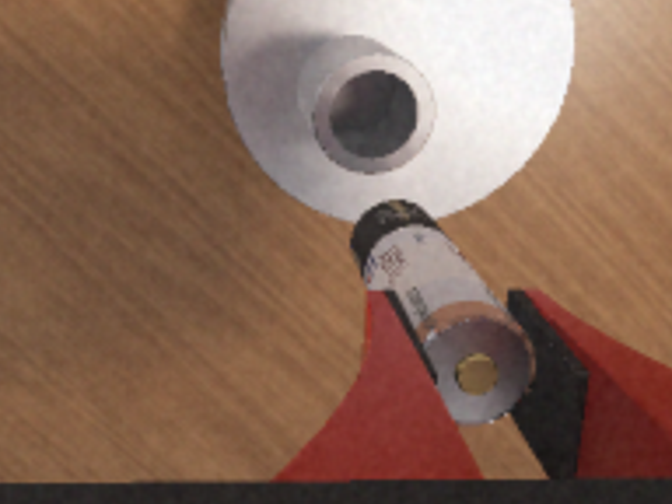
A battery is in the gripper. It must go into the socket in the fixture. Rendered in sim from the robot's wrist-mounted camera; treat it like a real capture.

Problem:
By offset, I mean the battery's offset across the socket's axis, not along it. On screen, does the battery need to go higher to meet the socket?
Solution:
Yes
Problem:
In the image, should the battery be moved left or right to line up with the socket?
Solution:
Left
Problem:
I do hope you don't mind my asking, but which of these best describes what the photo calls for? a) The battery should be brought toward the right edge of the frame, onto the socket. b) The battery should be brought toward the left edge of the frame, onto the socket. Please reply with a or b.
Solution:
b
